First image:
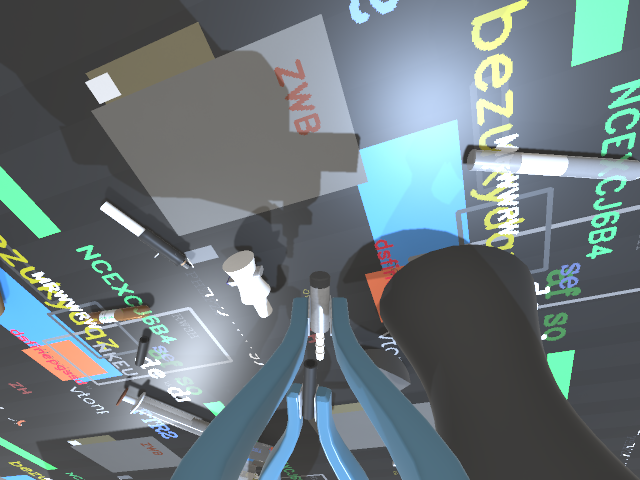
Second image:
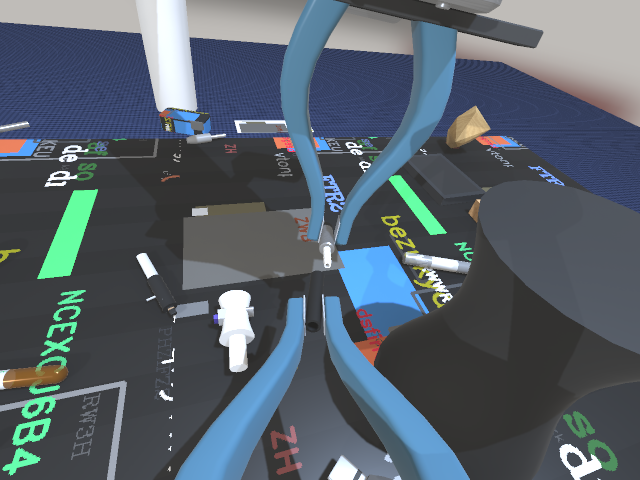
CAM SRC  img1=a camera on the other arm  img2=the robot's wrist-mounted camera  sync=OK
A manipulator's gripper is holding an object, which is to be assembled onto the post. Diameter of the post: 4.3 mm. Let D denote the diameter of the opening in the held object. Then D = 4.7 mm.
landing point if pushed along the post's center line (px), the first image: [310, 353]
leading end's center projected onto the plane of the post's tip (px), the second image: [317, 269]
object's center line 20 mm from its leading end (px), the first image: [309, 393]
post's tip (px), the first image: [320, 357]
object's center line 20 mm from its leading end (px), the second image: [314, 302]
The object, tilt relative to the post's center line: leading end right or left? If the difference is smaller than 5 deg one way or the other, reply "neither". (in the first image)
neither
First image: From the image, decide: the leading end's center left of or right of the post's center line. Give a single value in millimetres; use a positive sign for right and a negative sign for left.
-4.6
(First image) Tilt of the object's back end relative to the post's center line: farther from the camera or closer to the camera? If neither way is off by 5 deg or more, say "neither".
neither
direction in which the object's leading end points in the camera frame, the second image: [0.05, -0.50, 0.87]
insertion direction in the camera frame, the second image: [0.00, -0.47, 0.88]
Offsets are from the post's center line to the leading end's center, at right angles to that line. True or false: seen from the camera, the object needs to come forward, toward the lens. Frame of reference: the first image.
True
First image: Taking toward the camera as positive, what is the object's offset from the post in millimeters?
-3.3 mm
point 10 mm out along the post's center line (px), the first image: [320, 374]
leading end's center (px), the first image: [310, 363]
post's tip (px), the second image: [327, 265]
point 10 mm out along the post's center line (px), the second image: [328, 276]
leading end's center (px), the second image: [317, 275]
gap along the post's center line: 5.9 mm
